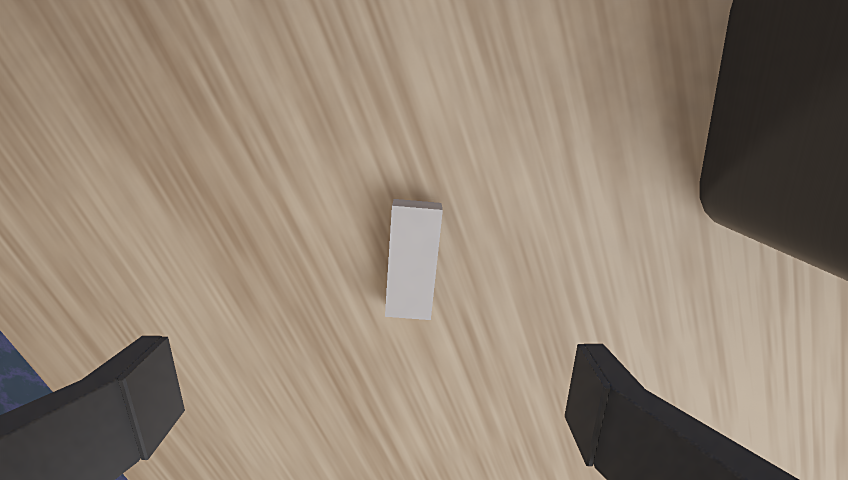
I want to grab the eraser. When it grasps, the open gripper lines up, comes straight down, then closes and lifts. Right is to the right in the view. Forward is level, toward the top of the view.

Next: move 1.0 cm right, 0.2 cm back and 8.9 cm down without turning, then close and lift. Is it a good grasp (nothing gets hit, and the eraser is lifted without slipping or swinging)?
Yes

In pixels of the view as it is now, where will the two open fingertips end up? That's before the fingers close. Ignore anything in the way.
(314, 248) and (523, 252)

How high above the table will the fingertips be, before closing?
0.5 cm
